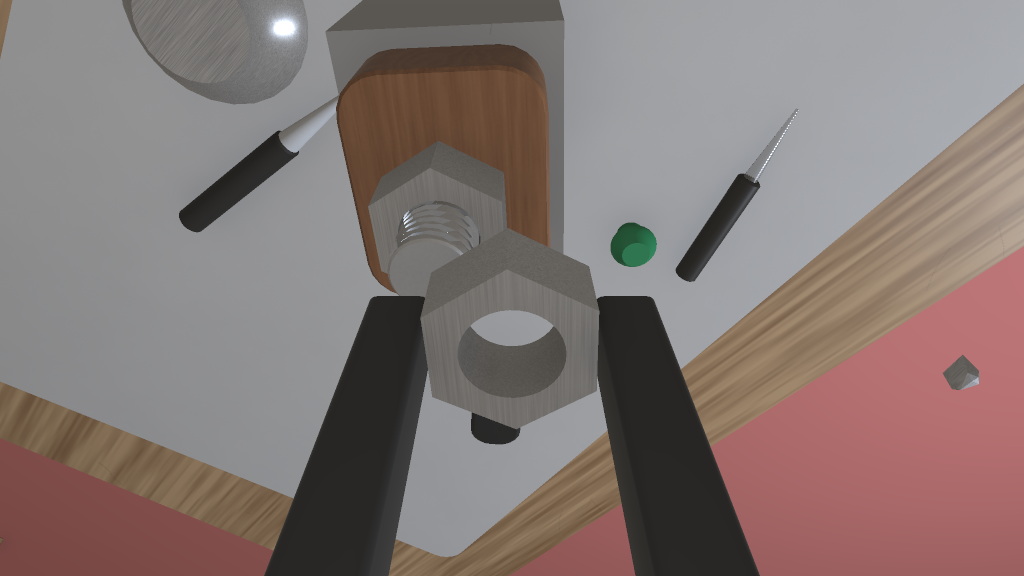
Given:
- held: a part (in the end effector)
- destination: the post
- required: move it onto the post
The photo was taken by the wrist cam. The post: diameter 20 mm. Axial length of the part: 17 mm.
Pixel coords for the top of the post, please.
(430, 276)
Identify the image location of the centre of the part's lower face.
(511, 307)
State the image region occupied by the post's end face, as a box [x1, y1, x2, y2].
[389, 242, 470, 308]
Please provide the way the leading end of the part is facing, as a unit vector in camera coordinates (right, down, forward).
[0.00, -0.51, 0.86]
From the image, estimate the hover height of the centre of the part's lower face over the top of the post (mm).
9.5 mm
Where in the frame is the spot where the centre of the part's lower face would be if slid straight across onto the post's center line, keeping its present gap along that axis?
(424, 302)
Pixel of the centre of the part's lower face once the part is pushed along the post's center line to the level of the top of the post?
(512, 281)
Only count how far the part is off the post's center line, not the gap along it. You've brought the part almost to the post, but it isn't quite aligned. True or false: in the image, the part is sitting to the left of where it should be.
False
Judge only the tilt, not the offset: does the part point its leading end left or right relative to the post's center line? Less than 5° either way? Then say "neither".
neither
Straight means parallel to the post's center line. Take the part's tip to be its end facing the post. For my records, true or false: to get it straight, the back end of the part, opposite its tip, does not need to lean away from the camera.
False
